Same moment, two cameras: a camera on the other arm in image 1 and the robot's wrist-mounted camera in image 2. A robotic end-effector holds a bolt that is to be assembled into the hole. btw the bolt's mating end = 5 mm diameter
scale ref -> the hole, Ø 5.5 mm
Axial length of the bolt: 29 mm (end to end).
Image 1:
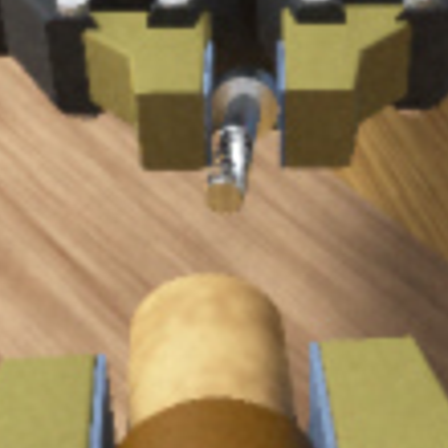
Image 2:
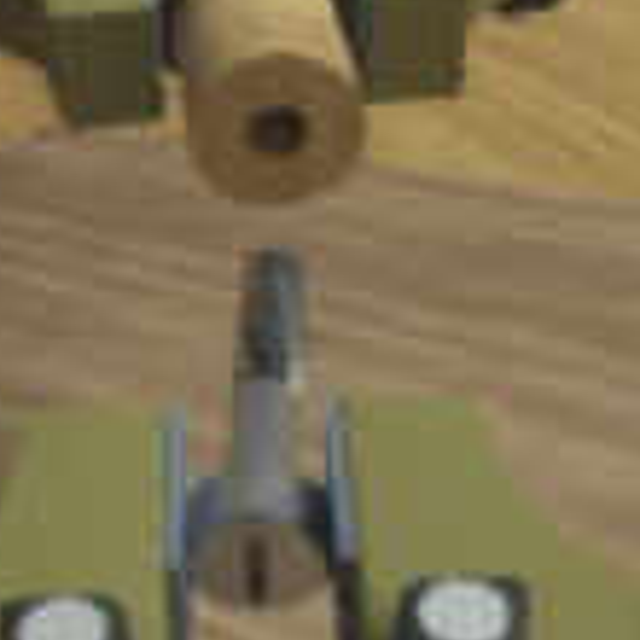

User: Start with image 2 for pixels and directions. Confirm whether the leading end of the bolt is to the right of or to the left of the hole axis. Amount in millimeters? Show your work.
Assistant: Tip at (275, 269), hole at (277, 132)
Gap along the axis ≈ 23.3 mm
Pushed straight in, it lands at (244, 112)
Its miss has a component of 28.2 px left
Scale that way ≈ 11.35 px/mm
Offset = 28.2 / 11.35 = 2.5 mm
=> Left, 2.5 mm

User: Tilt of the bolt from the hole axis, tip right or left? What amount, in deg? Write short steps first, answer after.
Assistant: Tip at (275, 269)
20 mm back along its center line: (264, 459)
If it were straight, that would be at (310, 447)
The difference has a component of 48.4 px left
At about 15.06 px/mm, that's 48.4 / 15.06 = 3.2 mm
Its back end leans asin(3.2 / 20) = 9° that way, so its tip points right
=> Right, 9°

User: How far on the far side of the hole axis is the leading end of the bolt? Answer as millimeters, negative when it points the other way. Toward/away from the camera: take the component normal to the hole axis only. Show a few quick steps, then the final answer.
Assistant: Image 2: tip at (275, 269), hole at (277, 132)
Image 1: tip at (223, 198), hole at (207, 336)
Let g be the gap along the axis, d the offset away from image 2's camera, and s the offset to the right in image 2
s ≈ -2.5 mm
In image 2 it looks 10.0 mm out along the axis: 0.53 g + 0.85 d + 0.01 s = 10.0
In image 1 it looks 16.4 mm out along the axis: 0.63 g - 0.77 d + 0.12 s = 16.4
Solving: g = 23.2 mm, d = -2.7 mm
=> -2.7
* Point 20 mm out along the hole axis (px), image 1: (201, 231)
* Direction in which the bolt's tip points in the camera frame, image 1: [-0.13, 0.55, -0.82]
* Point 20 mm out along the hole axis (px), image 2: (307, 265)
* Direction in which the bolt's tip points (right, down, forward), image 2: [0.06, -0.64, 0.76]
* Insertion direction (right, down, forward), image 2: [-0.10, -0.60, 0.79]
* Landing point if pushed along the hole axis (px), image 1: (234, 316)

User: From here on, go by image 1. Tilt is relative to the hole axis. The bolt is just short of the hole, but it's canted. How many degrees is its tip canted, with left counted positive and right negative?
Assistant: +9°

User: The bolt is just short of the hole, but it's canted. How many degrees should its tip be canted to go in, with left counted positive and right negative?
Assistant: -9°
